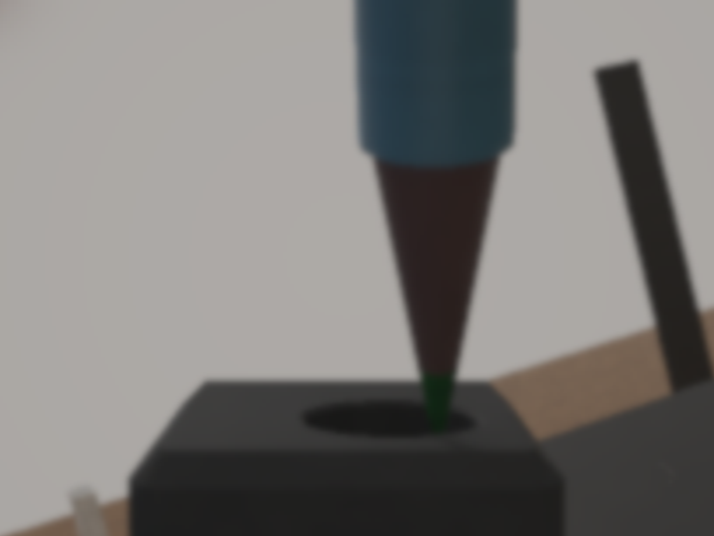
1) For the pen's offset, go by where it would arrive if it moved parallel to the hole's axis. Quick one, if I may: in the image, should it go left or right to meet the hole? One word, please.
left

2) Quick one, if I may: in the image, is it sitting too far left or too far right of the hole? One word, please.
right

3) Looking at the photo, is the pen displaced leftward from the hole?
No

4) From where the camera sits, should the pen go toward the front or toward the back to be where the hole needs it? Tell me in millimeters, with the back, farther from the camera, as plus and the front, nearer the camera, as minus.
+7 mm

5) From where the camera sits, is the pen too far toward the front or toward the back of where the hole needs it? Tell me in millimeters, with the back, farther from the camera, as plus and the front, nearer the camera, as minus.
-7 mm

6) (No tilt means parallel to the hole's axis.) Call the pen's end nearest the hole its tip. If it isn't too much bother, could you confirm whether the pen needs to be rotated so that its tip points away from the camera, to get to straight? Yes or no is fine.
No

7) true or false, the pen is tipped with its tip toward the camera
false

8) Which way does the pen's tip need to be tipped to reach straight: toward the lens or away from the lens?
Toward the lens, by 20°.
